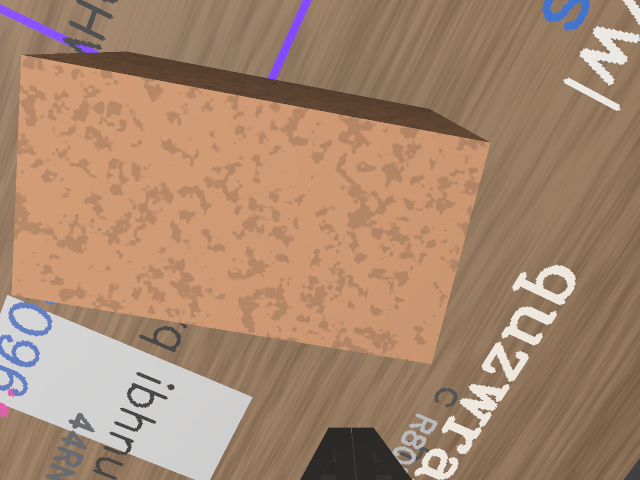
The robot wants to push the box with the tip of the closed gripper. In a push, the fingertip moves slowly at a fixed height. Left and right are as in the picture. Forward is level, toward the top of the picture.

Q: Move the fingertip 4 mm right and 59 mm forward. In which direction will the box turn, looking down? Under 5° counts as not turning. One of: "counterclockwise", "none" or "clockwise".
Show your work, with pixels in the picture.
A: The push goes from (350, 454) to (378, 161).
In the picture, it goes mostly up.
The center of mass is at (257, 185). Projected to the push's height, it's at (255, 190).
The push's line passes right of the center of mass.
Pushing up, right of the center of mass, turns it counterclockwise.
Answer: counterclockwise

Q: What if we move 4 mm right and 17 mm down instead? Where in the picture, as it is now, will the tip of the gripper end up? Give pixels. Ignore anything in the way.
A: (365, 407)

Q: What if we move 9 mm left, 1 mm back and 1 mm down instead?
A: (304, 456)

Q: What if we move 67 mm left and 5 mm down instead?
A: (25, 439)

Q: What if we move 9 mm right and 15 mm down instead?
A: (386, 412)

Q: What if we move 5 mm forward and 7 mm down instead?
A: (349, 411)

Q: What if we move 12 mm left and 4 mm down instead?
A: (292, 441)
